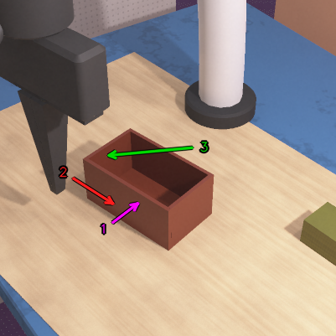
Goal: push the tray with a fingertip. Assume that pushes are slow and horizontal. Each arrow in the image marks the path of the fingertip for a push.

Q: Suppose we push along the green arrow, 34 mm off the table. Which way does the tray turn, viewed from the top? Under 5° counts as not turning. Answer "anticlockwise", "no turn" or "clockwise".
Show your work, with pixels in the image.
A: The push goes from (192, 147) to (108, 155).
In the image, it goes mostly left.
The center of mass is at (148, 190). Projected to the push's height, it's at (148, 181).
The push's line passes above the center of mass.
Pushing left, above the center of mass, turns it counterclockwise.
Answer: anticlockwise
